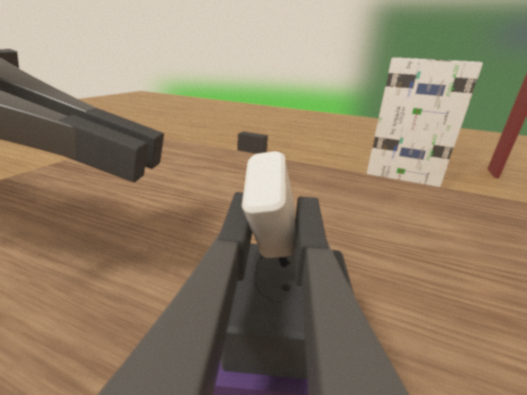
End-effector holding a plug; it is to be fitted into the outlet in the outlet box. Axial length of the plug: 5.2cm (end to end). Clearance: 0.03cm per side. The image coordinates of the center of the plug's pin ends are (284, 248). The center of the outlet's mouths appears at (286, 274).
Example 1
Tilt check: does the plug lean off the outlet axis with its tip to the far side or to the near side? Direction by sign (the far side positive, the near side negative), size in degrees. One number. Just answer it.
+21

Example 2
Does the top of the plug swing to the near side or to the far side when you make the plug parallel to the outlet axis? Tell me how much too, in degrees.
21 degrees to the far side

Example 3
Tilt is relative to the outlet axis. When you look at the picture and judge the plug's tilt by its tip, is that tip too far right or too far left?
The tip is too far right.

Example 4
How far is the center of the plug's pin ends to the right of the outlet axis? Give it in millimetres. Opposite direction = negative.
-2.3

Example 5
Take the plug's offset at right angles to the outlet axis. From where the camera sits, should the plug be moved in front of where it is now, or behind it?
in front

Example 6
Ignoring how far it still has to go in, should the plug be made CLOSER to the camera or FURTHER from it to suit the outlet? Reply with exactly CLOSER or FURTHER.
CLOSER

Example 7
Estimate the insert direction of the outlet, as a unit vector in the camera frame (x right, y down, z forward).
[-0.04, 0.89, 0.45]

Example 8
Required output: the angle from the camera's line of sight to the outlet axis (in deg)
49

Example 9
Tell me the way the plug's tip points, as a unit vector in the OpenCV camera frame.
[0.21, 0.68, 0.70]

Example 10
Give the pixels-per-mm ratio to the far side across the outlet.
1.3

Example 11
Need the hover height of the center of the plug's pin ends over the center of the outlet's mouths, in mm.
7.9

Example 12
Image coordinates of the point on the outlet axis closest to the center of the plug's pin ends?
(287, 262)

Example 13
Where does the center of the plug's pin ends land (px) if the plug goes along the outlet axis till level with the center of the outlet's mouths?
(283, 260)
